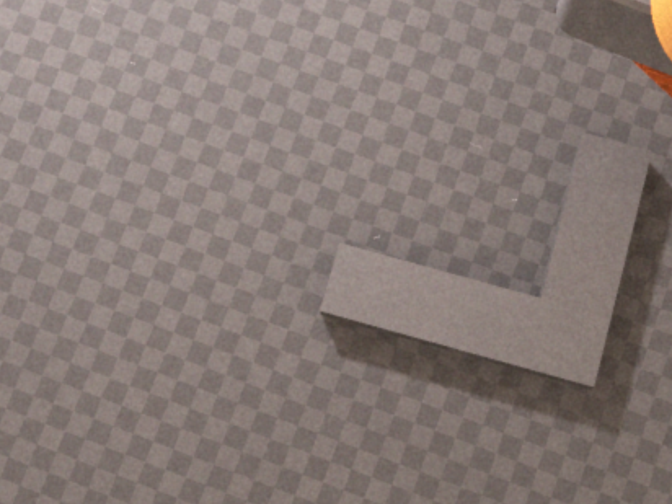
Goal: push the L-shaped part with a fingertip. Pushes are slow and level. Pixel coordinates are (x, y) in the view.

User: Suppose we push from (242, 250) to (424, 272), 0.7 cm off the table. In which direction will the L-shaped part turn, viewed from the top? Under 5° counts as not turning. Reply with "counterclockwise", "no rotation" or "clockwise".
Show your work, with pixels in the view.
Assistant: In the view, it goes mostly right.
The center of mass is at (514, 281).
The push's line passes through the center of mass.
Pushing right, through the center of mass, slides it with almost no turn.
Answer: no rotation
